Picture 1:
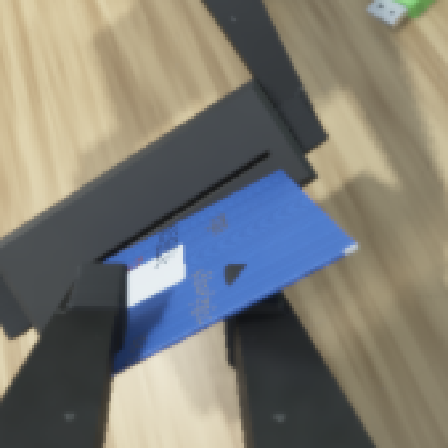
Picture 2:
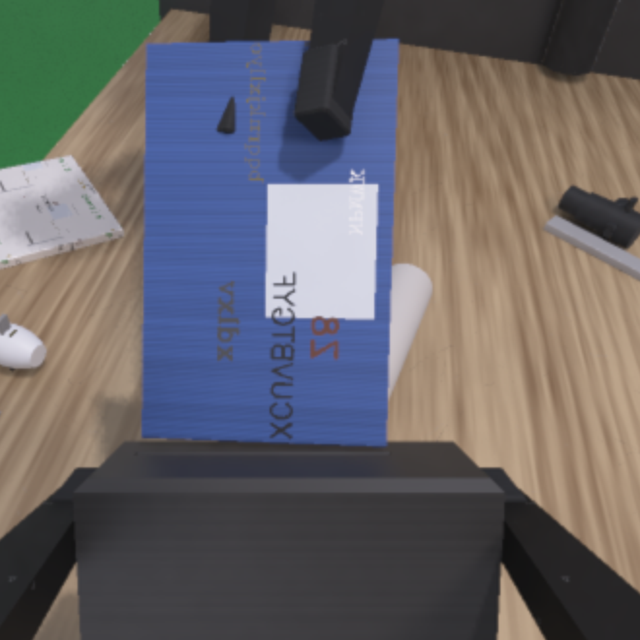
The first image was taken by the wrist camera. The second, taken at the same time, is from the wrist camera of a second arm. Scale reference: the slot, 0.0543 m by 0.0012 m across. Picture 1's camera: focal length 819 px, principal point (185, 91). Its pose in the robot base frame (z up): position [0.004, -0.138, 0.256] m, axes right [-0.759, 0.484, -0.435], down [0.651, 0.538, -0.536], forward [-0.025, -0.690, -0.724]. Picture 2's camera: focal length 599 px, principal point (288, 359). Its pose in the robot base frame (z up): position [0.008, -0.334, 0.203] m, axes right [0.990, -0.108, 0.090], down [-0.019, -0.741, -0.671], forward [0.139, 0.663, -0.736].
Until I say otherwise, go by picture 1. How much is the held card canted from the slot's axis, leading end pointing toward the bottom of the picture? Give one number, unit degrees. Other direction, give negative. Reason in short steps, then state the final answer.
Leading end at (183, 221)
50 mm back along its center line: (185, 271)
If it were straight, that would be at (176, 247)
The difference has a component of 24.8 px toward the bottom of the picture
At about 5.45 px/mm, that's 24.8 / 5.45 = 4.6 mm
Its rear end leans asin(4.6 / 50) = 5° that way, so its leading end points toward the top of the picture
=> -5

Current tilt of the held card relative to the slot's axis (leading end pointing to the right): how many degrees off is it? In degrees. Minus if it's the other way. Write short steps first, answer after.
Leading end at (183, 221)
50 mm back along its center line: (185, 271)
If it were straight, that would be at (176, 247)
The difference has a component of 8.5 px to the right
At about 5.42 px/mm, that's 8.5 / 5.42 = 1.6 mm
Its rear end leans asin(1.6 / 50) = 2° that way, so its leading end points to the left
=> -2

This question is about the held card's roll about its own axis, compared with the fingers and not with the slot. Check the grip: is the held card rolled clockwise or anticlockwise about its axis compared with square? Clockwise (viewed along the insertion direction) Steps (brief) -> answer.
Across its leading end, its midline runs from (91, 269) to (276, 173)
Square in the fingers, that would run from (79, 220) to (287, 222)
So it's rolled about 28° anticlockwise
=> anticlockwise

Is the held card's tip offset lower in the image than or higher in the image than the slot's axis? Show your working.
Leading end at (183, 221), slot at (177, 212)
Gap along the axis ≈ 1.7 mm
Pushed straight in, it lands at (183, 221)
Its miss has a component of 8.6 px toward the bottom of the picture
Scale that way ≈ 4.05 px/mm
Offset = 8.6 / 4.05 = 2.1 mm
=> lower

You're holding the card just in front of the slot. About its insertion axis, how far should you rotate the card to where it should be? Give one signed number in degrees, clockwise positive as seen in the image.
-5°

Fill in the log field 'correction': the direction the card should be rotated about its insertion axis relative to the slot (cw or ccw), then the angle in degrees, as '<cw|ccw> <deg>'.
ccw 5

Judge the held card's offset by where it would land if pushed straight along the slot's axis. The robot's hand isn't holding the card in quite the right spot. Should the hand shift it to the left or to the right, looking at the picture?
It should shift it to the left.

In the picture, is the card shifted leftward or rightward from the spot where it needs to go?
It's shifted rightward.
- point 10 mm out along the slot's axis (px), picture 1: (175, 215)
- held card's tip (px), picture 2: (262, 442)
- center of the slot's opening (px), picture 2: (263, 453)
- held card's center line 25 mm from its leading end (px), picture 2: (264, 328)
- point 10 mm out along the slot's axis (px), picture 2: (262, 407)
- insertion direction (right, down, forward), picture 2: [0.00, 0.99, 0.14]
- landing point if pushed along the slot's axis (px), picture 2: (262, 449)
